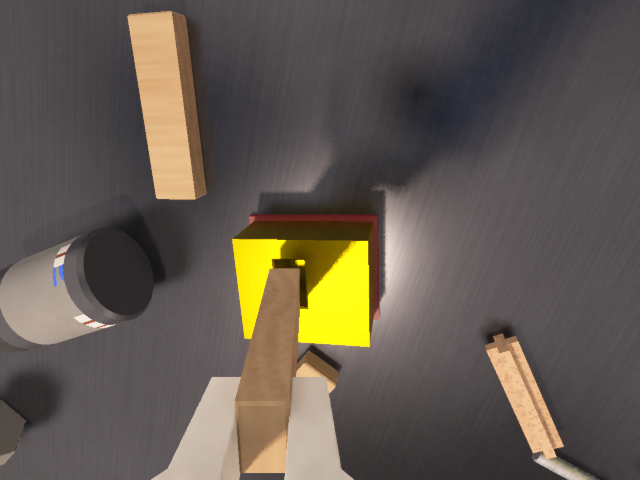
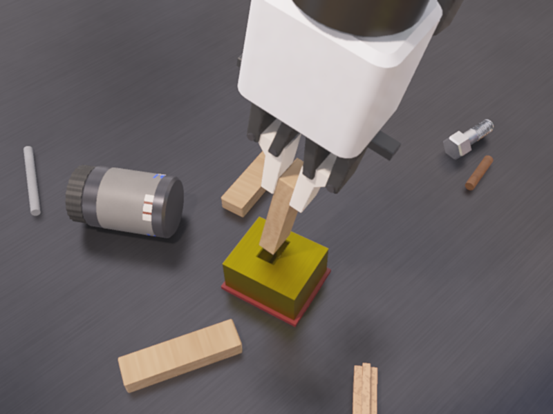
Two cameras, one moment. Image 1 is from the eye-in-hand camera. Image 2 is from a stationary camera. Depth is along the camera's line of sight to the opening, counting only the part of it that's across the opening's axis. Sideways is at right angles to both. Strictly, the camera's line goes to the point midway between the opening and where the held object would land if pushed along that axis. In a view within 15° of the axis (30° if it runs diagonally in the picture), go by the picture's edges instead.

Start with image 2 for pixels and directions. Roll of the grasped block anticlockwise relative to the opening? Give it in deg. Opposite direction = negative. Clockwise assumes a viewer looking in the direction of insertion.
-3

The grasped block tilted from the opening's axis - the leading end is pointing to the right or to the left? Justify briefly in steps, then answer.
Leading end at (274, 240)
50 mm back along its center line: (287, 199)
If it were straight, that would be at (272, 192)
The difference has a component of 14.5 px to the right
At about 1.63 px/mm, that's 14.5 / 1.63 = 8.9 mm
Its tail end leans asin(8.9 / 50) = 10° that way, so its leading end points to the left
So: left

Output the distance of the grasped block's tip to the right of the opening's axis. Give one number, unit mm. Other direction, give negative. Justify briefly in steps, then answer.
Leading end at (274, 240), opening at (273, 249)
Gap along the axis ≈ 9.2 mm
Pushed straight in, it lands at (274, 248)
Its miss has a component of 1.3 px to the right
Scale that way ≈ 1.45 px/mm
Offset = 1.3 / 1.45 = 0.9 mm
So: +0.9

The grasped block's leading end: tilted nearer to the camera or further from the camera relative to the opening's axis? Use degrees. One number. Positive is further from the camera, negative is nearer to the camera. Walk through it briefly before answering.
Leading end at (274, 240)
50 mm back along its center line: (287, 199)
If it were straight, that would be at (272, 192)
The difference has a component of 6.5 px nearer to the camera
At about 1.24 px/mm, that's 6.5 / 1.24 = 5.2 mm
Its tail end leans asin(5.2 / 50) = 6° that way, so its leading end points further from the camera
So: +6

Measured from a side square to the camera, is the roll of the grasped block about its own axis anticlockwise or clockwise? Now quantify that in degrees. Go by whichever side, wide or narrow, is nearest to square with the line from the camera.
19 degrees clockwise

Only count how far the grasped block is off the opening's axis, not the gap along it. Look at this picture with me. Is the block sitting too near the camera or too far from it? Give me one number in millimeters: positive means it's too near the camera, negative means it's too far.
-0.8 mm
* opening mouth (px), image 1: (290, 284)
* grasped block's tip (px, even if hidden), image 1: (285, 291)
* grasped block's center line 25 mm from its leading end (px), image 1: (280, 322)
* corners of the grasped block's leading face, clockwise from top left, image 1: (271, 269), (297, 269), (298, 312), (273, 312)
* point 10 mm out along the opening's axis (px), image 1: (283, 294)
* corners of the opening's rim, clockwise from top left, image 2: (273, 234), (289, 242), (273, 264), (257, 256)
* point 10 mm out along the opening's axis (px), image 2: (272, 240)
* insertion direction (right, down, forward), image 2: [0.02, 0.63, 0.77]
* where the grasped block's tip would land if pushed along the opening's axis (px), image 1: (290, 281)

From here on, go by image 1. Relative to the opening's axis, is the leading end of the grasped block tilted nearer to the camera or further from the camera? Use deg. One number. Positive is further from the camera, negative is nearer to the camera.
+7

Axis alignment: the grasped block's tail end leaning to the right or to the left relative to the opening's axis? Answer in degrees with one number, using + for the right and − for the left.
+10

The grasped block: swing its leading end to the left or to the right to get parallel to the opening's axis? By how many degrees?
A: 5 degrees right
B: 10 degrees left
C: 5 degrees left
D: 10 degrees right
D
